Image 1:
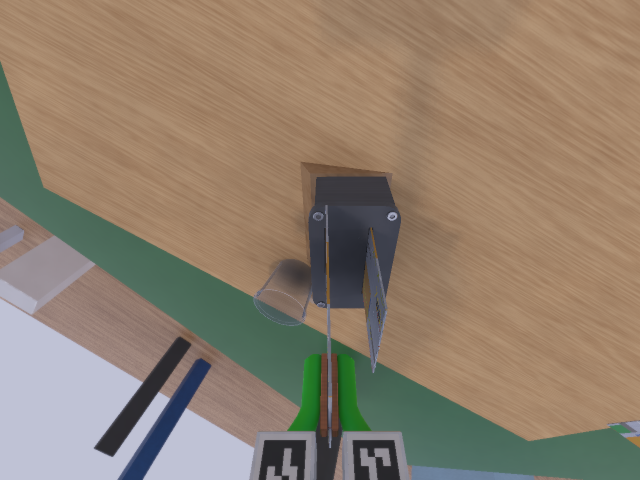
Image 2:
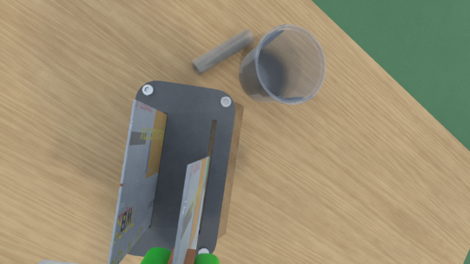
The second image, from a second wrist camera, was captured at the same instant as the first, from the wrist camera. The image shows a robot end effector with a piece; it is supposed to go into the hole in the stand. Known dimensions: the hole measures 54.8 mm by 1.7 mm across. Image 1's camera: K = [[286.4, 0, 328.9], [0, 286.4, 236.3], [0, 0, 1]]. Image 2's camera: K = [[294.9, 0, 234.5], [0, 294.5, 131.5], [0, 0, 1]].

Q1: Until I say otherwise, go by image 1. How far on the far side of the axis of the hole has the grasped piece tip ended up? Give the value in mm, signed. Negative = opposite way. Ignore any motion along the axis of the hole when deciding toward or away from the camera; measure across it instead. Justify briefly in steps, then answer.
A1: Tip at (326, 244), hole at (326, 264)
Gap along the axis ≈ 2.0 mm
Pushed straight in, it lands at (326, 242)
Its miss has a component of 22.1 px nearer to the camera
Scale that way ≈ 1.27 px/mm
Offset = 22.1 / 1.27 = 17.4 mm
=> -17.4

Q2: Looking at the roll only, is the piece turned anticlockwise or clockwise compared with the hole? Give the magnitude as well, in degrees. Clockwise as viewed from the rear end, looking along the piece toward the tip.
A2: 0°

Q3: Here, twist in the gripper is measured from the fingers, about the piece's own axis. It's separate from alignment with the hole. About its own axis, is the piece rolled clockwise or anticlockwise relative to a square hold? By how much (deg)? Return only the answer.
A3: 0°

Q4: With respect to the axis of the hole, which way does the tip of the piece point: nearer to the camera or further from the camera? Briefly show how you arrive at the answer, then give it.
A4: Tip at (326, 244)
50 mm back along its center line: (328, 327)
If it were straight, that would be at (326, 324)
The difference has a component of 2.6 px further from the camera
At about 1.36 px/mm, that's 2.6 / 1.36 = 1.9 mm
Its rear end leans asin(1.9 / 50) = 2° that way, so its tip points nearer to the camera
=> nearer
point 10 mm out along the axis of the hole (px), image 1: (326, 277)
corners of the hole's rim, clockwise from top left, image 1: (324, 229), (328, 229), (328, 293), (325, 293)
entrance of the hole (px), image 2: (206, 176)
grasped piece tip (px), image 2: (200, 213)
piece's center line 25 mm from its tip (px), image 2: (195, 226)
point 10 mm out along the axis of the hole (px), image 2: (205, 179)
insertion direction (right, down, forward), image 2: [-0.05, 0.03, 1.00]
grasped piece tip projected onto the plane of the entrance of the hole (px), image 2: (200, 212)

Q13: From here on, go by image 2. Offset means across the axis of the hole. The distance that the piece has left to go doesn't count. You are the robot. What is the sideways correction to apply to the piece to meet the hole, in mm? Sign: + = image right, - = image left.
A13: +2.6 mm

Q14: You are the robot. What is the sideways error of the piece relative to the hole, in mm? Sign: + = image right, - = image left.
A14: -2.6 mm

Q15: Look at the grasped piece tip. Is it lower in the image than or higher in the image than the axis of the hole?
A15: lower

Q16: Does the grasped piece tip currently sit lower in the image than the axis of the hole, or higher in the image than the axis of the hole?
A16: lower
